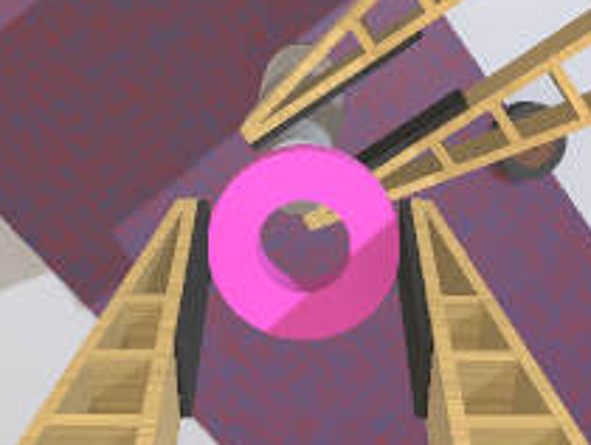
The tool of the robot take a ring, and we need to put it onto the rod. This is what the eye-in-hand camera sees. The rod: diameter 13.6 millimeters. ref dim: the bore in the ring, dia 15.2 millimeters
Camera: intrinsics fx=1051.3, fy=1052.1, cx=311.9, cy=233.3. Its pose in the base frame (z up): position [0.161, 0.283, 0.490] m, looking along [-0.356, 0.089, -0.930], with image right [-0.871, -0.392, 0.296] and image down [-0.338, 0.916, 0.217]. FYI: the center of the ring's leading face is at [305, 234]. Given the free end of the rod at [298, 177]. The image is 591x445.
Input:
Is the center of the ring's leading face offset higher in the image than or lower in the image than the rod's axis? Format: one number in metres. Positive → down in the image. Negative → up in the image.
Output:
0.007

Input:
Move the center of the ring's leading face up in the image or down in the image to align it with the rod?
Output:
Up

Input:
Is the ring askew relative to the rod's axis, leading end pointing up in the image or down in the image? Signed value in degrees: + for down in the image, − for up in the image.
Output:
5

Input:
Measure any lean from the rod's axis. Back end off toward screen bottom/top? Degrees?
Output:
Toward screen top, 5°

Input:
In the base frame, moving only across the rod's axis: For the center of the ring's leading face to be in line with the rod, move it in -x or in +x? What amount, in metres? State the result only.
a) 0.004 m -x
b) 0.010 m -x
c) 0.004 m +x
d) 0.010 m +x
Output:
c

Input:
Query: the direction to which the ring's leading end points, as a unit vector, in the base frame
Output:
[-0.30, -0.10, -0.95]

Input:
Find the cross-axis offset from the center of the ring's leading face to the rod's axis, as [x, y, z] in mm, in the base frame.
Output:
[4.2, -6.1, 0.0]

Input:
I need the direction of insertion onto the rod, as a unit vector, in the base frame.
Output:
[-0.24, -0.17, -0.96]

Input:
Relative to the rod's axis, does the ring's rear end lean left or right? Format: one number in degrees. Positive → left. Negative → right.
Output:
1

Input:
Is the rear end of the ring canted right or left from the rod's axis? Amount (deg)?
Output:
Left, 1°
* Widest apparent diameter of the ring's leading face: 182 px
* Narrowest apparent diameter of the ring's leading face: 177 px
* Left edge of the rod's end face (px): [259, 177]
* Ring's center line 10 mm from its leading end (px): [303, 246]
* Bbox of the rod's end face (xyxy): [259, 139, 336, 214]
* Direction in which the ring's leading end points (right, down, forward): [0.02, -0.20, 0.98]
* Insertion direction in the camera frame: [-0.01, -0.28, 0.96]

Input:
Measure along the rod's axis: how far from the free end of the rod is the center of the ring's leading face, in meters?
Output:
Unclear from nearly end-on: probably 0.005 to 0.024 m. A look from the side would settle it.
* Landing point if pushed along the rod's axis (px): [305, 216]
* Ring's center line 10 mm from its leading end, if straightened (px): [305, 252]
